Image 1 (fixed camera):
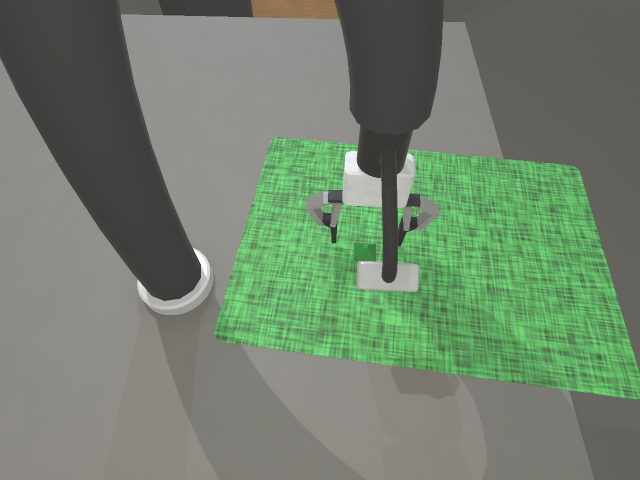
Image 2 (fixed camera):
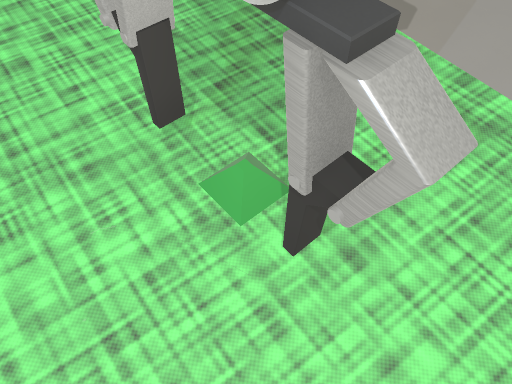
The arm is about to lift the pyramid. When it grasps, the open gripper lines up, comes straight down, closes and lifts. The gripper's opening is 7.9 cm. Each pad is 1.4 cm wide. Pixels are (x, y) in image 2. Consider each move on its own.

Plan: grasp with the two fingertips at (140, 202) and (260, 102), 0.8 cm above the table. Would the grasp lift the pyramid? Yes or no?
No

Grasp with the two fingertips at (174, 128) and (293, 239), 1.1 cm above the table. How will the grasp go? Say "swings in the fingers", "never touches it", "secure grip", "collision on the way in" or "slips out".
slips out
